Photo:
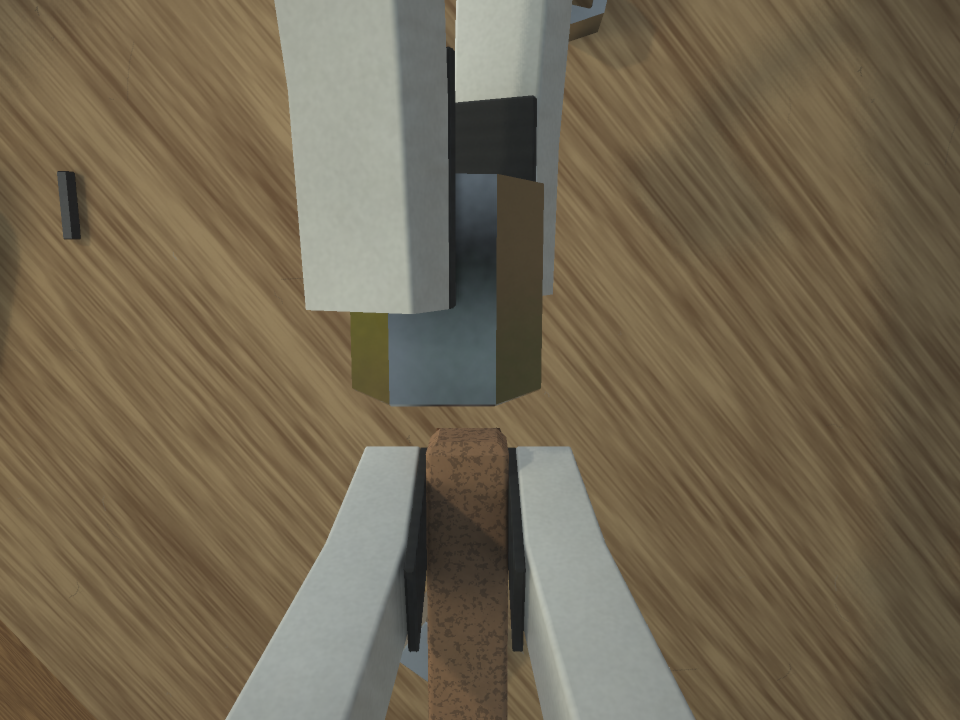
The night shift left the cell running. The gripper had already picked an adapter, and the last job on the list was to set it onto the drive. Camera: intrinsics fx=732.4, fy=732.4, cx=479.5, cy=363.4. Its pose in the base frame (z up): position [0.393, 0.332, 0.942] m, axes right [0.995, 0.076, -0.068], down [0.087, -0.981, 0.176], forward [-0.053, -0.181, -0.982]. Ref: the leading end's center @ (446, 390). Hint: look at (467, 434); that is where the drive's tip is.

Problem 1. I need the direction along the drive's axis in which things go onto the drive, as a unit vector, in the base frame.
[0.08, -1.00, 0.04]

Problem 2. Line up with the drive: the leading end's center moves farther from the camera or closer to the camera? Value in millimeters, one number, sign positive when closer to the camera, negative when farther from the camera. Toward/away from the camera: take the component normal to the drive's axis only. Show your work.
Leading end at (446, 390), drive at (467, 434)
Gap along the axis ≈ 9.1 mm
Pushed straight on, it lands at (447, 451)
Its miss has a component of 16.9 px closer to the camera
Scale that way ≈ 1.61 px/mm
Offset = 16.9 / 1.61 = 10.5 mm
So: -10.5

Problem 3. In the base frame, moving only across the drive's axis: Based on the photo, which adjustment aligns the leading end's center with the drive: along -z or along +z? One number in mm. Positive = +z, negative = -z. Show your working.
Move right ≈ 3.2 mm, along [0.99, 0.07, -0.10]
Move farther from the camera ≈ 10.5 mm, along [-0.10, -0.05, -0.99]
z: 3.2 × -0.1 + 10.5 × -0.99 = -10.7 mm
So: -10.7

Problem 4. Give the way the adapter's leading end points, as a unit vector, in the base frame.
[0.08, -1.00, 0.03]

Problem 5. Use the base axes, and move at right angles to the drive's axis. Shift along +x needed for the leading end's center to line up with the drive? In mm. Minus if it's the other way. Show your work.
Move right ≈ 3.2 mm, along [0.99, 0.07, -0.10]
Move farther from the camera ≈ 10.5 mm, along [-0.10, -0.05, -0.99]
x: 3.2 × 0.99 + 10.5 × -0.1 = 2.1 mm
So: 2.1

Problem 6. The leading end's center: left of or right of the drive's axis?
Left

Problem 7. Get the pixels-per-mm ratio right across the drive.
6.3

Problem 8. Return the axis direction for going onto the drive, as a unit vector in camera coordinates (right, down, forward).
[0.00, 0.99, 0.14]

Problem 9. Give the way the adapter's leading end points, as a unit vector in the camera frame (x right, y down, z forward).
[0.00, 0.99, 0.14]
